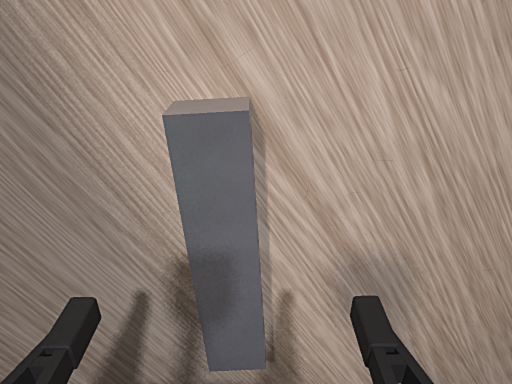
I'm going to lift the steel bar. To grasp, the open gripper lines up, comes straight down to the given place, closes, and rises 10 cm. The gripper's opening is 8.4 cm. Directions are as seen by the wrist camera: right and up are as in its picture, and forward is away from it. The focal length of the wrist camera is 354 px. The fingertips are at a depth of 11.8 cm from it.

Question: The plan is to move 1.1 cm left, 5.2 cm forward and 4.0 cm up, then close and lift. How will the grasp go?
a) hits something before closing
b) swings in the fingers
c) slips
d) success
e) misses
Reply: e

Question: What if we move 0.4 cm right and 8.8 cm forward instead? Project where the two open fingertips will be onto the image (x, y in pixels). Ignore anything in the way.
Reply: (172, 258) and (316, 257)

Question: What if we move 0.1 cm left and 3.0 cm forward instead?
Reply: (130, 284) and (330, 283)

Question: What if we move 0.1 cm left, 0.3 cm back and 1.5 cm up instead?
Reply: (93, 265) and (351, 264)

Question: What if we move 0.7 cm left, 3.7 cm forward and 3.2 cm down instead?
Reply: (120, 353) and (311, 352)
